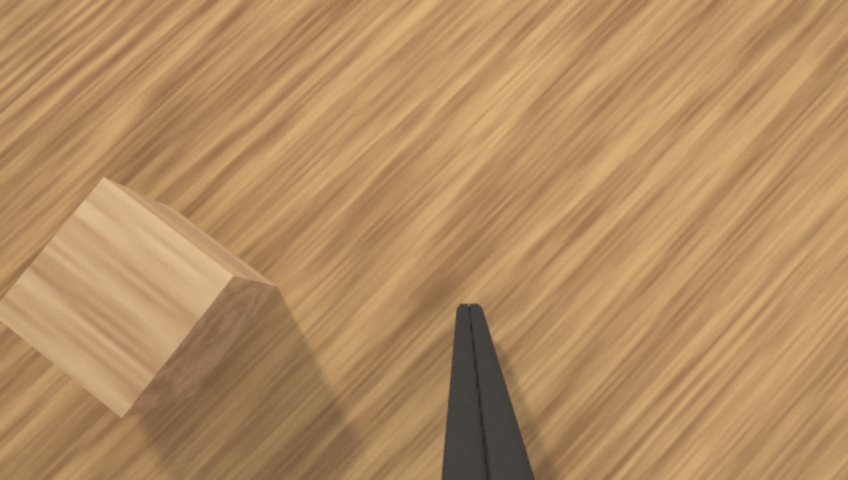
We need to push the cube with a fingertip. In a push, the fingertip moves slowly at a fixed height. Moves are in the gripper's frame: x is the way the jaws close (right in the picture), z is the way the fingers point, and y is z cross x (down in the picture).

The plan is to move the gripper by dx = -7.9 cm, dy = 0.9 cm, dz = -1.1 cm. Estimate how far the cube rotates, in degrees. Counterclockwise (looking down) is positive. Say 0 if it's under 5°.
-33

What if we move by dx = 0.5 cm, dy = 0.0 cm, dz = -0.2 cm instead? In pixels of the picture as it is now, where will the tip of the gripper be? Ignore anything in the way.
(493, 316)
